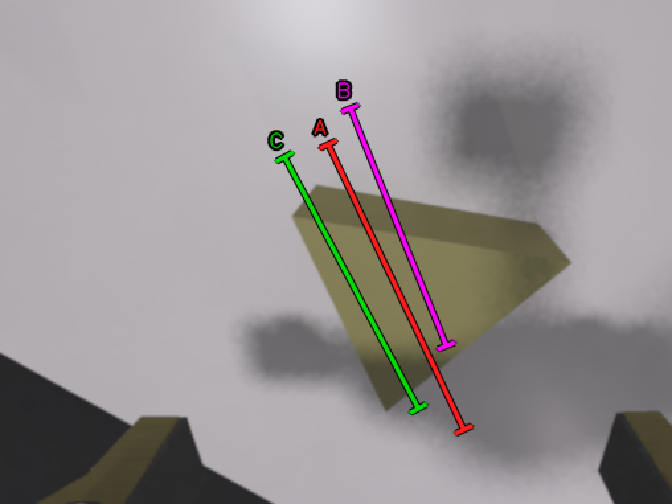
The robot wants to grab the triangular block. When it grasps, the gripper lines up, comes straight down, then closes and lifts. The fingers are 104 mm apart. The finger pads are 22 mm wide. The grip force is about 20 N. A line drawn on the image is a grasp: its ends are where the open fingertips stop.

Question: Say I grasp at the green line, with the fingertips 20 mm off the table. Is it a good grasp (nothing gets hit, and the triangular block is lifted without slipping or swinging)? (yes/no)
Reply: yes
